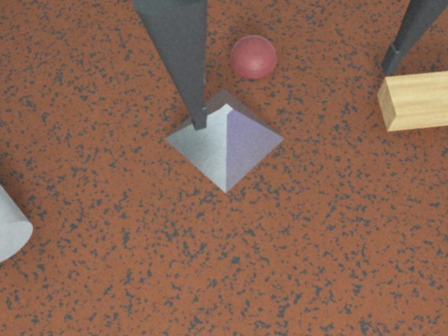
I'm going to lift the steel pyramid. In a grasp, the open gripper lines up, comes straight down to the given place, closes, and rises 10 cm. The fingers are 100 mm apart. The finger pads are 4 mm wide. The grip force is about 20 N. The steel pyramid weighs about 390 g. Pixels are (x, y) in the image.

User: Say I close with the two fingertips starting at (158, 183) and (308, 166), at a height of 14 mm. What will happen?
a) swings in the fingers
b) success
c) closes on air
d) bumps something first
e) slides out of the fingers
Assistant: c
